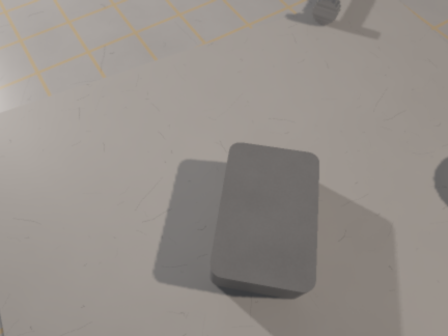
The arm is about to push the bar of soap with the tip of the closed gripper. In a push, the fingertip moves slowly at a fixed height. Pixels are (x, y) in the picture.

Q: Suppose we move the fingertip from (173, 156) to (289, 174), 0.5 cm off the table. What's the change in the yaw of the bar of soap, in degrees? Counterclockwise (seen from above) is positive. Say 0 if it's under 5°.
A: -42
